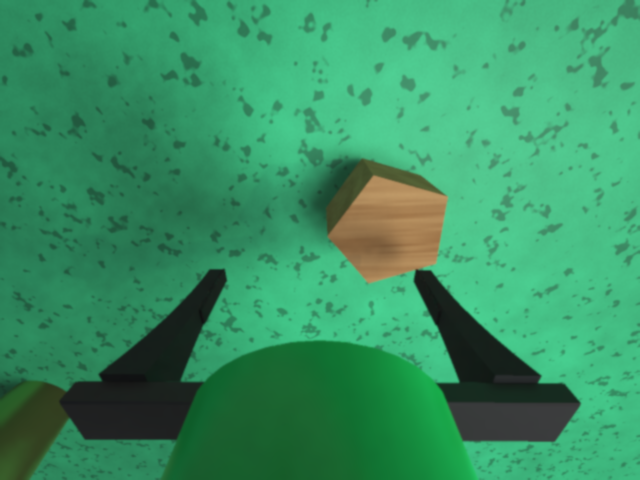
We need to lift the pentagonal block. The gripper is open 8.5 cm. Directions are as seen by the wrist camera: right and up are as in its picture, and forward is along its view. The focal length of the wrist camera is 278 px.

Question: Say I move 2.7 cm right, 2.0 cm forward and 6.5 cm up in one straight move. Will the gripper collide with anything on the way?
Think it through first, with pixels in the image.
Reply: Path of the gripper's tip: (320, 274) to (372, 146)
Height above the table: 5.9 cm to 1.2 cm
After 3.1 cm, a finger hits the pentagonal block at (431, 221).
Answer: Yes.
